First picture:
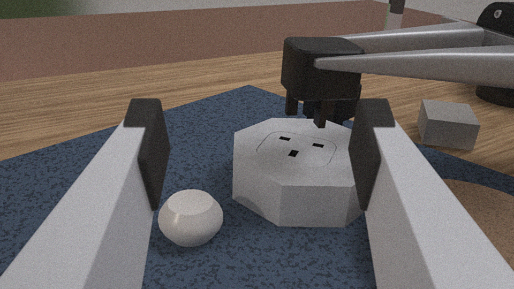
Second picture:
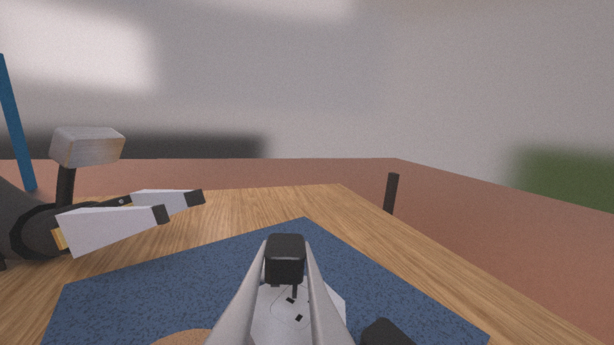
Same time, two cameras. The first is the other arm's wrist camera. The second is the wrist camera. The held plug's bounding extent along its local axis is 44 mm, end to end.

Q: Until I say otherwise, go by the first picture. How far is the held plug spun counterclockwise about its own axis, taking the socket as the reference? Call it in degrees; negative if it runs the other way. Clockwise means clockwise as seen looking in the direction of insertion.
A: 34

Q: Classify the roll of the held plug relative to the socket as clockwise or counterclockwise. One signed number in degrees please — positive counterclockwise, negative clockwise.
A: 34

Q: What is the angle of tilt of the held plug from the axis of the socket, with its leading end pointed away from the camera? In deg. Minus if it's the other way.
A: -1

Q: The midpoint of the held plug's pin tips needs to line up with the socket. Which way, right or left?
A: Left

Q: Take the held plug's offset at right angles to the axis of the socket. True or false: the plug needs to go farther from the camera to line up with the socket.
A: True

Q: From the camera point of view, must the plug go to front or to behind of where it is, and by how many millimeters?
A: To behind, 11.0 mm

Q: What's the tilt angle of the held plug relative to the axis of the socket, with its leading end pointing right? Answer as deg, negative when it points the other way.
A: -1
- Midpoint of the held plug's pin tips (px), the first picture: (314, 120)
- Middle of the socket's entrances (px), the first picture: (297, 148)
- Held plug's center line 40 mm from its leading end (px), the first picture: (323, 50)
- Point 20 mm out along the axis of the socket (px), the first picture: (299, 118)
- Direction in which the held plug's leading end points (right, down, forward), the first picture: [-0.06, 0.89, 0.45]
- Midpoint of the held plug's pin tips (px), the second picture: (283, 286)
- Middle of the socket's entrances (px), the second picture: (296, 304)
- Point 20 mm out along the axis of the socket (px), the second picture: (297, 286)
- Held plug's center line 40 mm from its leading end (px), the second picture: (285, 247)
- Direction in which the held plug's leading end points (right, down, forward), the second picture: [-0.07, 0.96, 0.26]
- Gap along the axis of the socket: 24.1 mm
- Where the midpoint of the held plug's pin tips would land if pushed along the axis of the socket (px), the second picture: (282, 307)
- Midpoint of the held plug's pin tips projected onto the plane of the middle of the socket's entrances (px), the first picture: (310, 157)

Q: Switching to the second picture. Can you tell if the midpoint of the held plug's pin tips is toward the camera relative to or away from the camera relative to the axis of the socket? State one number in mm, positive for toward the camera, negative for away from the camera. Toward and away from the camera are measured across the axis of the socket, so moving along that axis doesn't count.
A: 4.3
